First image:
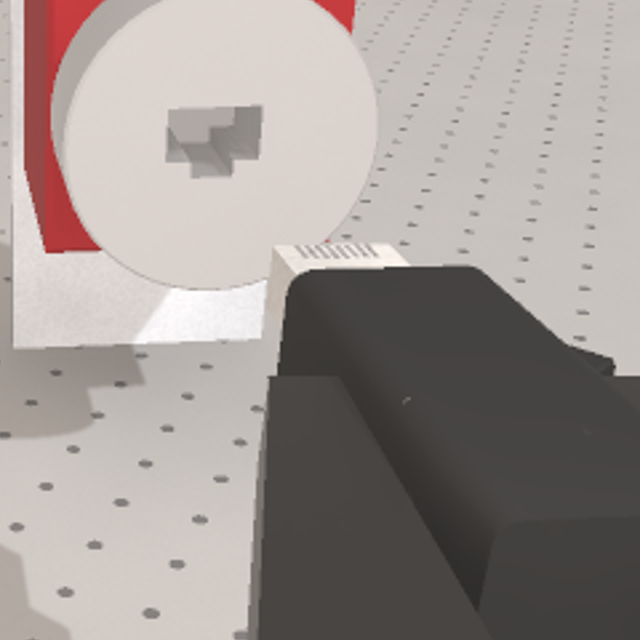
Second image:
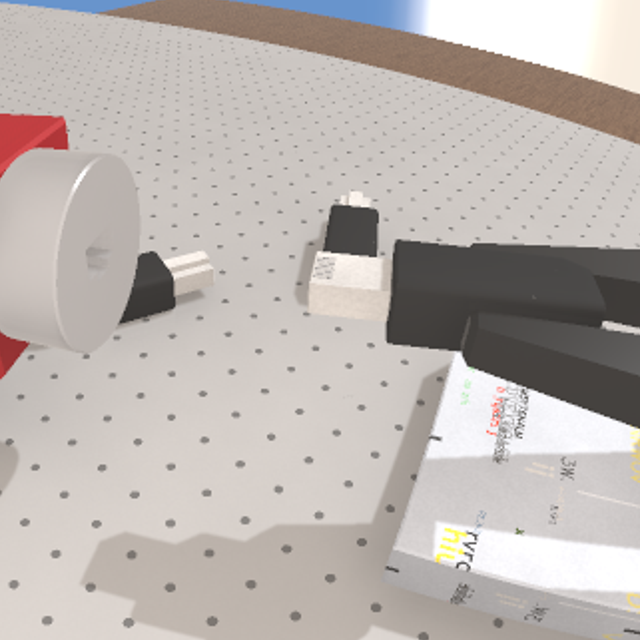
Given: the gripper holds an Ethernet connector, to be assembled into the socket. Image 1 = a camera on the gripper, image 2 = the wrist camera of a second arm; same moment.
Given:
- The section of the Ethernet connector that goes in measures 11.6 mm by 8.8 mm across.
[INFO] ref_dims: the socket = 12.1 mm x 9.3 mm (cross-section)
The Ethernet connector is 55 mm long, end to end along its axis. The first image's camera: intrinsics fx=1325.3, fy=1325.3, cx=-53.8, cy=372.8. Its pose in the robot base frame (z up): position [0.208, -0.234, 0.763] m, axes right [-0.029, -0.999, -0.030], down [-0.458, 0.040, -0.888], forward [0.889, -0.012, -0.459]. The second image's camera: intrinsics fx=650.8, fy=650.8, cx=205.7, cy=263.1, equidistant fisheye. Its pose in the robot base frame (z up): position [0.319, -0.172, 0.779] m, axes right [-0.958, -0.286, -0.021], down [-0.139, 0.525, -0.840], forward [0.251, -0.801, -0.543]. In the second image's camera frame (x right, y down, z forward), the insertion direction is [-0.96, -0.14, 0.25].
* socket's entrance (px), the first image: (213, 134)
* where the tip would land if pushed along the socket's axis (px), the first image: (233, 146)
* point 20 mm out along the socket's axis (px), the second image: (195, 264)
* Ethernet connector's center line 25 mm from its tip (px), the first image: (419, 385)
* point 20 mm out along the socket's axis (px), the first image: (250, 186)
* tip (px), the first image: (325, 274)
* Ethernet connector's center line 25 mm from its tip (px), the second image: (442, 295)
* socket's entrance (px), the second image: (100, 250)
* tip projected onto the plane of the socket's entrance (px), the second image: (106, 251)

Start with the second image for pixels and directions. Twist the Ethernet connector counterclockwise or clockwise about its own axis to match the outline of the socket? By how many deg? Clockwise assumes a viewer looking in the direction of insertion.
2° counterclockwise
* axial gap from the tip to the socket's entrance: 42.2 mm
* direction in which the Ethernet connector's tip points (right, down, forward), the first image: [-0.06, -0.44, 0.90]

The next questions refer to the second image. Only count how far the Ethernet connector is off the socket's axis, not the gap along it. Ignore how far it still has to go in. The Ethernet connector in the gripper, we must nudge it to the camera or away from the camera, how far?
To the camera, 3.1 mm.

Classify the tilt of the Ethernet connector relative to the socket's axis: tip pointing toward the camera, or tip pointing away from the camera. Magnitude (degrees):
1° toward

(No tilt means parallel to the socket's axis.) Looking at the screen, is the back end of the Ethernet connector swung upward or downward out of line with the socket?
upward

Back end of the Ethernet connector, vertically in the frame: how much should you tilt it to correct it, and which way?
2°, down
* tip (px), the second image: (311, 281)

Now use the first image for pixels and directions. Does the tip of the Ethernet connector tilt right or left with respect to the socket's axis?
left

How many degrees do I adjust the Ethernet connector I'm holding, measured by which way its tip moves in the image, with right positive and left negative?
2°

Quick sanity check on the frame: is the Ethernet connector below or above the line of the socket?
Below
